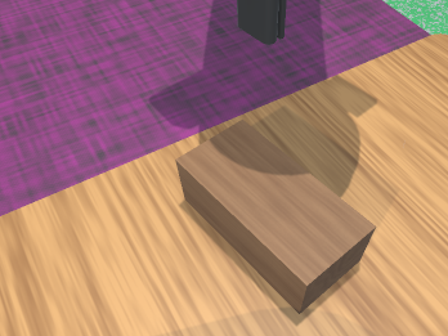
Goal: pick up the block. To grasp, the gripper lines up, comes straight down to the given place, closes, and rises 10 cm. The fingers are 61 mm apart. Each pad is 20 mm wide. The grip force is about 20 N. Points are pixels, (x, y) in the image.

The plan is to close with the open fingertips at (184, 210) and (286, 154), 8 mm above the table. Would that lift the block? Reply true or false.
true
